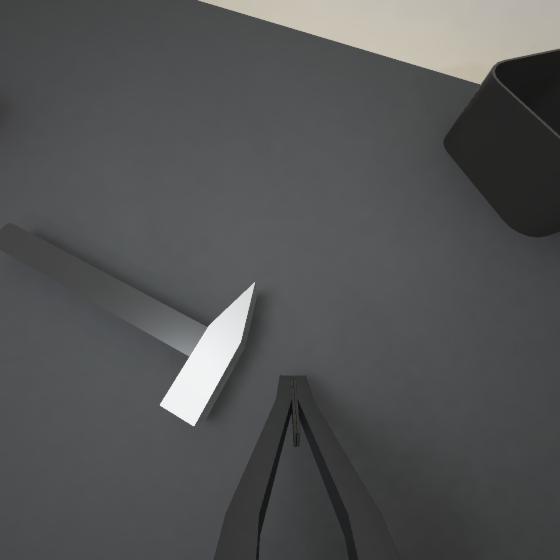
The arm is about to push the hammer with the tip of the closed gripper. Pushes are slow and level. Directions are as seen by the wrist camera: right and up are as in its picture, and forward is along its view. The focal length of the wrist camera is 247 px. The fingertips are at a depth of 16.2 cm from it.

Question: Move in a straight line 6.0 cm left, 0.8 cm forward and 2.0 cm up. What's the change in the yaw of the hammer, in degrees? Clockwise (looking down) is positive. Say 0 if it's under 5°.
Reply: 0

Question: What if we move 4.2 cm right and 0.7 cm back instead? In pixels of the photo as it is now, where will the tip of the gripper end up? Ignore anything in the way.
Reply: [360, 386]
